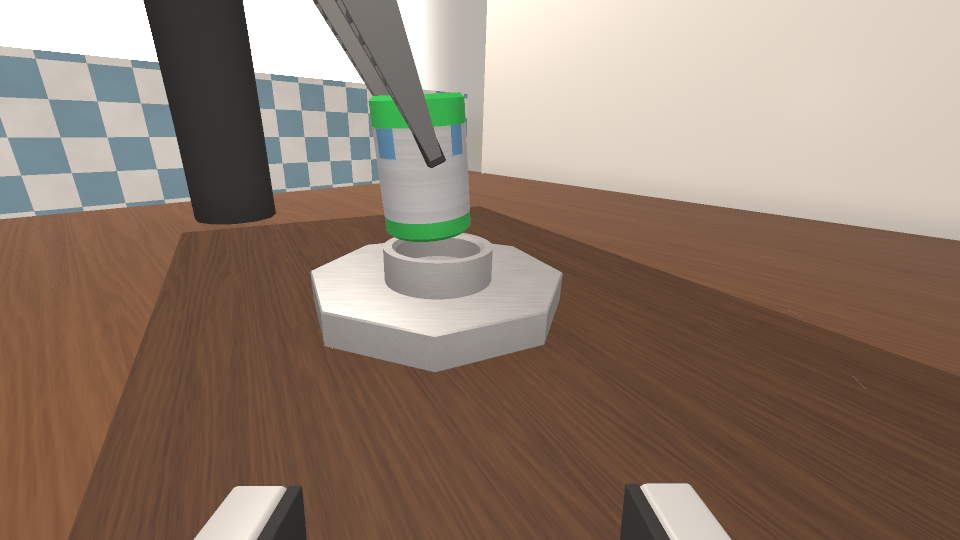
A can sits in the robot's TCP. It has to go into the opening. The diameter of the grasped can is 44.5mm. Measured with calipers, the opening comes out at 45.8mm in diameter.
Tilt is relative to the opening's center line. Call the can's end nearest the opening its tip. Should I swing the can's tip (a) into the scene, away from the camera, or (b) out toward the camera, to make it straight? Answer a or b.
b

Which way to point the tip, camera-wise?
Toward the camera.

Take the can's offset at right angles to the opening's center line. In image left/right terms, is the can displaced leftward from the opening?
Yes

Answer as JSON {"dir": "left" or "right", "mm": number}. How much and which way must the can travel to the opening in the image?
{"dir": "right", "mm": 4.9}

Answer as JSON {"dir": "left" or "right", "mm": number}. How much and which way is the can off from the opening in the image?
{"dir": "left", "mm": 4.9}

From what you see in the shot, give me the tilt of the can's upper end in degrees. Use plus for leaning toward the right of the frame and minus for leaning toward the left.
-4°
